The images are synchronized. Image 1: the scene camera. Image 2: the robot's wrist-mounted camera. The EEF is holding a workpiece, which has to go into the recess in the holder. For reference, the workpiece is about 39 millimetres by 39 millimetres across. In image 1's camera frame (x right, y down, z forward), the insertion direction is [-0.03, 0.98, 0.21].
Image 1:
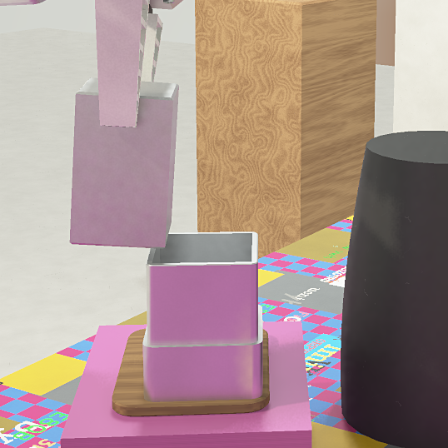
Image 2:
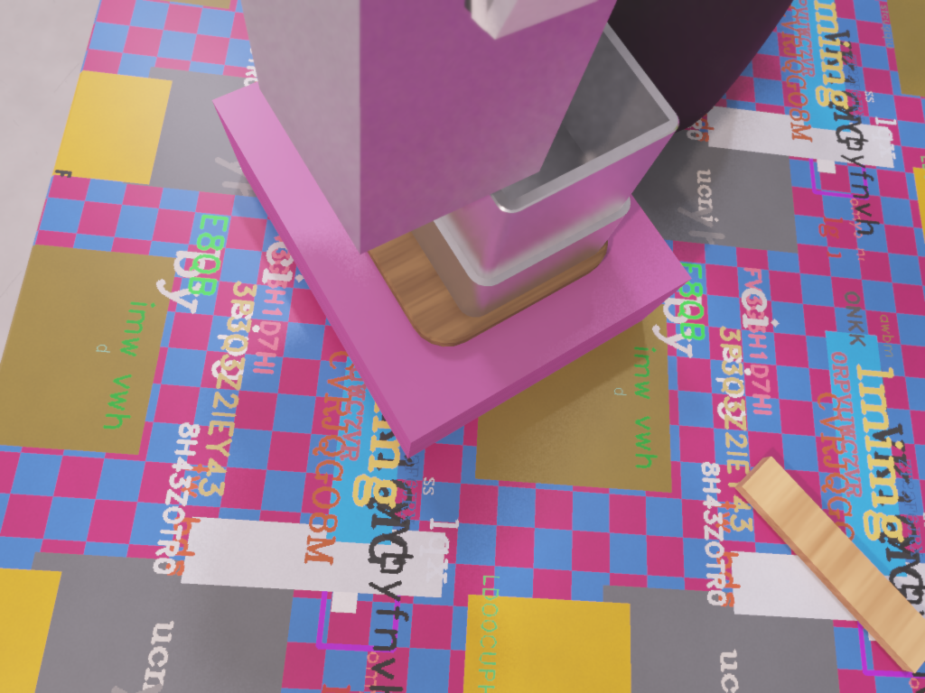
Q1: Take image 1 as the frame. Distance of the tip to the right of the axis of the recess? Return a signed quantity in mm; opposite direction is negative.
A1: -34.8
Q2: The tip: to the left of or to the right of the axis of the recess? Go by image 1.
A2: Left
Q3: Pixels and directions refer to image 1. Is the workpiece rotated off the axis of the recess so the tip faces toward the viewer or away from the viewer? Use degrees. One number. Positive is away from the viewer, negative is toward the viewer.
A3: -1
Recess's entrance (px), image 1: x=204, y=247
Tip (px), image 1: x=122, y=234
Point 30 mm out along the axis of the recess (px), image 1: x=203, y=181
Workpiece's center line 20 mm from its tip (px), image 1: x=124, y=189
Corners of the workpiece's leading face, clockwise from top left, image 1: x=84, y=220, x=168, y=225, x=162, y=248, x=72, y=244
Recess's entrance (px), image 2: x=539, y=84
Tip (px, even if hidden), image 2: x=400, y=134
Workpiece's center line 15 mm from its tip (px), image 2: x=406, y=78
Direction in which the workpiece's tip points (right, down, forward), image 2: [-0.15, 0.32, 0.94]
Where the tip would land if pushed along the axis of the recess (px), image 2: x=400, y=154
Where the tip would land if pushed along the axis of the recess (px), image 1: x=122, y=249
